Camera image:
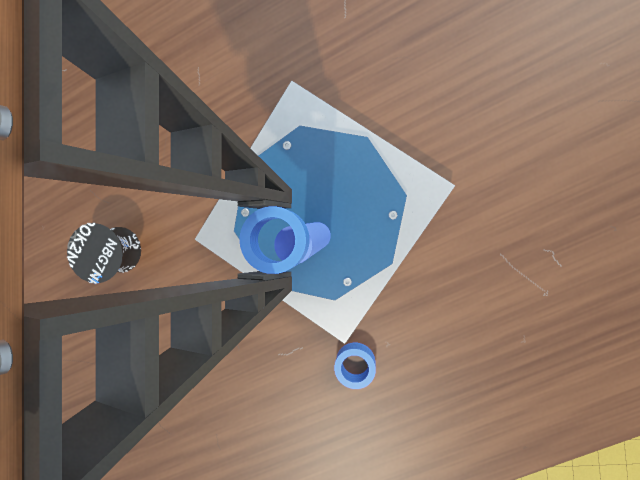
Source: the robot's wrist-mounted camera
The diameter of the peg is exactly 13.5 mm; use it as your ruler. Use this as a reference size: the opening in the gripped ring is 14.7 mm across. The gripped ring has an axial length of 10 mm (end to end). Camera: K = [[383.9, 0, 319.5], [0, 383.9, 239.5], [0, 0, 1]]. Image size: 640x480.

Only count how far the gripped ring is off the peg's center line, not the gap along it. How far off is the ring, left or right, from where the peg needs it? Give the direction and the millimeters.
4.7 mm left
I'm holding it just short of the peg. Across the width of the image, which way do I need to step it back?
To the right.
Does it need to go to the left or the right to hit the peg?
right
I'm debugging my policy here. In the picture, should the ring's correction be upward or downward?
Downward
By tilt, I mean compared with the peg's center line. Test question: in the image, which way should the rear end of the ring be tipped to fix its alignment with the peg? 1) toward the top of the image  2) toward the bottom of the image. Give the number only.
2
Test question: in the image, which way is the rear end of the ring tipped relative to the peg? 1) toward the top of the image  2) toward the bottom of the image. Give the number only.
1
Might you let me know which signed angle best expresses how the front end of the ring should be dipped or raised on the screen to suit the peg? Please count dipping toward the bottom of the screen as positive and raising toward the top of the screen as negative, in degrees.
-3°
